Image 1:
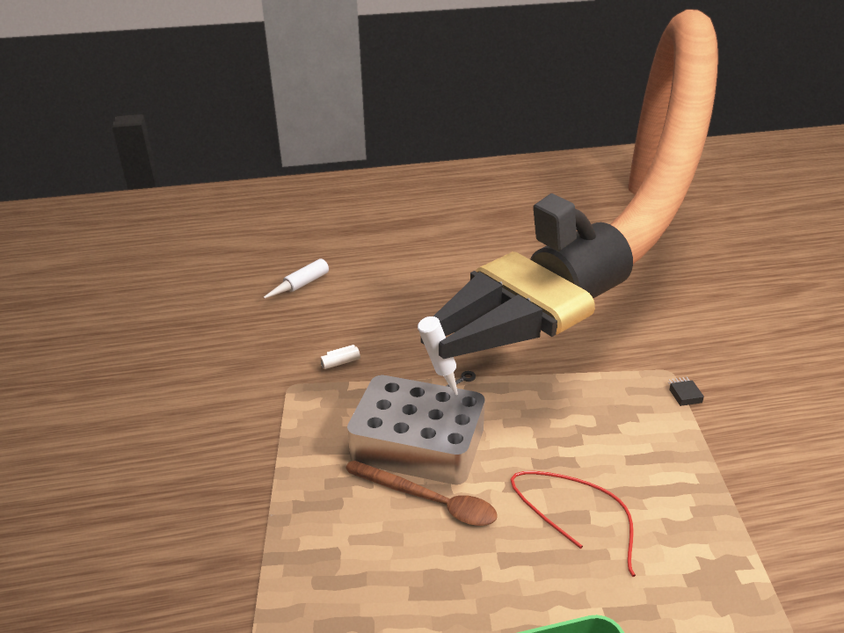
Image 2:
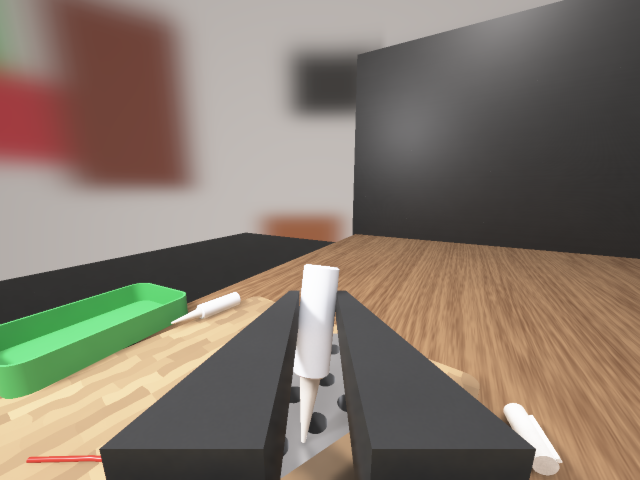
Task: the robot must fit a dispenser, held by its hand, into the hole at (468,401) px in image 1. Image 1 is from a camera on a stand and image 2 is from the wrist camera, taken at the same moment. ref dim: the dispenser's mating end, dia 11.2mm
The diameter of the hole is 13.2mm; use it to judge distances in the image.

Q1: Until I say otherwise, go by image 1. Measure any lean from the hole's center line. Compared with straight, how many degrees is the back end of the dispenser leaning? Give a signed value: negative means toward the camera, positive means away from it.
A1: -7°
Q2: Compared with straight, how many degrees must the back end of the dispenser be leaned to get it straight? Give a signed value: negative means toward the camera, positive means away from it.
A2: +7°
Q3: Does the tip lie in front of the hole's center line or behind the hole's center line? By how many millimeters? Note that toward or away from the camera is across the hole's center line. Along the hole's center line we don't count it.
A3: Behind, 8.5 mm
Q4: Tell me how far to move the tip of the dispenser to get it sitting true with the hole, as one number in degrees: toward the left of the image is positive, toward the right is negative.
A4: 16°
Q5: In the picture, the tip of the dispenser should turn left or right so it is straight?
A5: left
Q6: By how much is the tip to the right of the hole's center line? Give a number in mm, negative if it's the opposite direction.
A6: -10.7
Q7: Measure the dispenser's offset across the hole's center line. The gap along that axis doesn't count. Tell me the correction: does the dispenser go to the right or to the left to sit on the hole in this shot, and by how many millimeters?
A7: To the right, 10.7 millimeters
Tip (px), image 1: (456,394)
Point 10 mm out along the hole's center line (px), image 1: (469,392)
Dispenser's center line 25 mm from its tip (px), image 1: (448,375)
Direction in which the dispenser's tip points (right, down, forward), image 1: [0.29, 0.71, 0.64]
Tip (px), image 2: (303,441)
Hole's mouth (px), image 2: (275,446)
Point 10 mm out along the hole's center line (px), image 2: (274,429)
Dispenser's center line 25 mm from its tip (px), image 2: (308,388)
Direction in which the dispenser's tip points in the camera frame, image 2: [-0.11, 0.99, -0.07]
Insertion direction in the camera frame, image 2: [0.00, 0.98, 0.21]
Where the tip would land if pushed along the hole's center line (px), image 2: (303,442)
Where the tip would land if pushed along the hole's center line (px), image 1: (456,394)
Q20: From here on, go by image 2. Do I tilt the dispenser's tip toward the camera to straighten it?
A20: No.
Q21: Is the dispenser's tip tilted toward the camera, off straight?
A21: Yes.
